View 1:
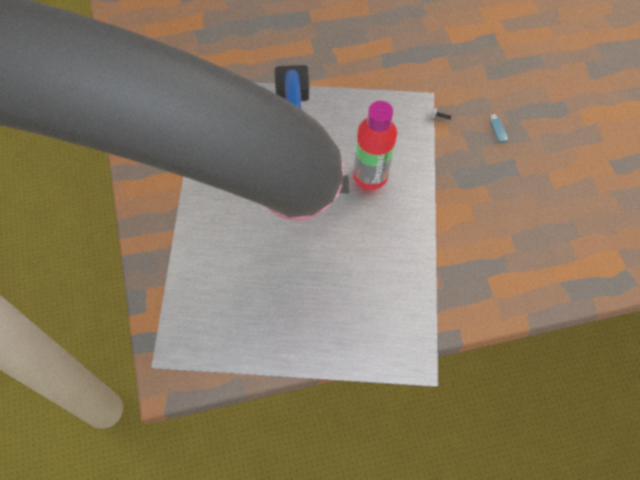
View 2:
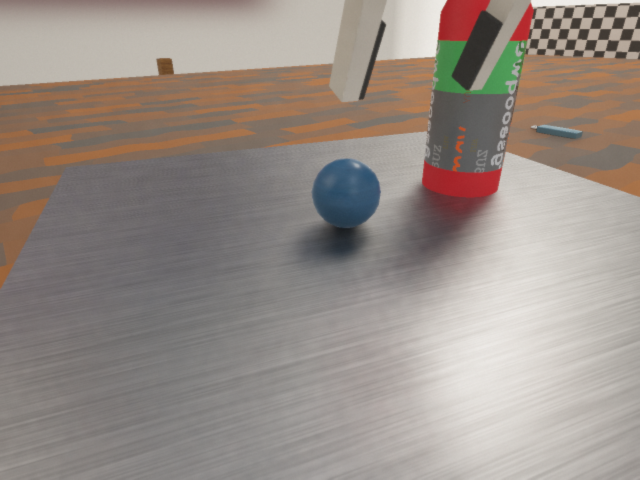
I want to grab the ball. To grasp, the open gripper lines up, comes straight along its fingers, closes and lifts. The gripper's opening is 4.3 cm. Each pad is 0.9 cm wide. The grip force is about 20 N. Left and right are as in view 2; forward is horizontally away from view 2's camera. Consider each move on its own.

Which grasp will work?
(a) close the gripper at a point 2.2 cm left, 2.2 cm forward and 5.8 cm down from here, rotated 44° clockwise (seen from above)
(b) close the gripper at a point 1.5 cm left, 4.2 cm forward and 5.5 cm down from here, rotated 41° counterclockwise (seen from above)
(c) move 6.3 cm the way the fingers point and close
(b)
